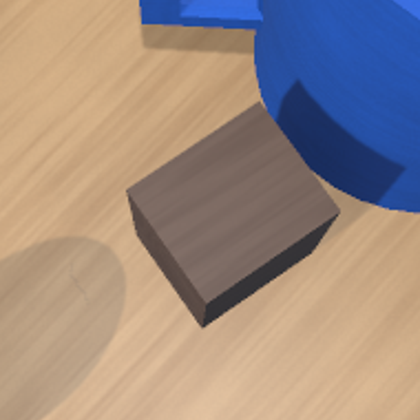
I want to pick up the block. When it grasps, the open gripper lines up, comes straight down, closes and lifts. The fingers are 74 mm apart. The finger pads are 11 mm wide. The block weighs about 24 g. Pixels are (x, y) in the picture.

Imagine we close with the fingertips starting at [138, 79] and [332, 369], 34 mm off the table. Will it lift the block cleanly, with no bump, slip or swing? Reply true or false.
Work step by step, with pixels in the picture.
Way in: clear.
The fingers overlap it by 8 mm from their tips.
Width at the pads: 27 mm
Once gripped, the pads press on it head-on.
Weight: about 24 g
Center of mass: [228, 224], 1 mm horizontally from the middle of where it's gripped
The pads can hold that.
Answer: true
